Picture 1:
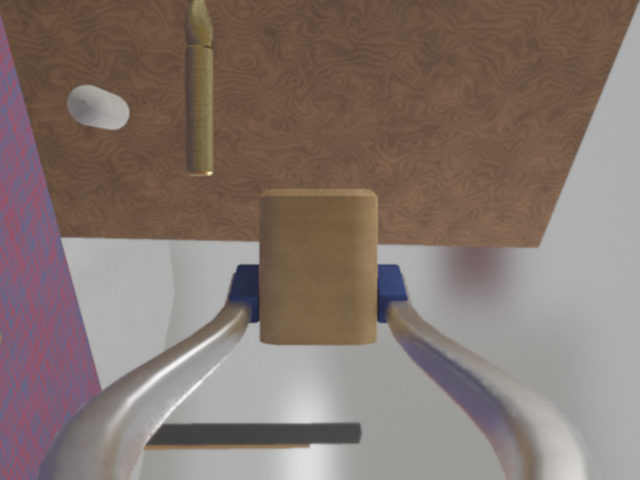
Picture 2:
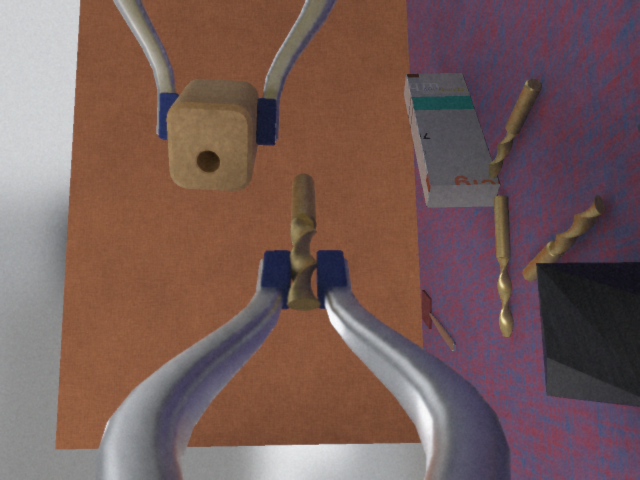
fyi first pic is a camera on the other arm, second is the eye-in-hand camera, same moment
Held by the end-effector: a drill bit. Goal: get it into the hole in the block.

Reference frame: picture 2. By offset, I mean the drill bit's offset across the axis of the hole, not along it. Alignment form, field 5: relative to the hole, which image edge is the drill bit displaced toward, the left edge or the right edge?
Right edge
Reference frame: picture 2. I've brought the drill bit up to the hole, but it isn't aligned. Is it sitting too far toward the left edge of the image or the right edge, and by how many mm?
The right edge, 34 mm
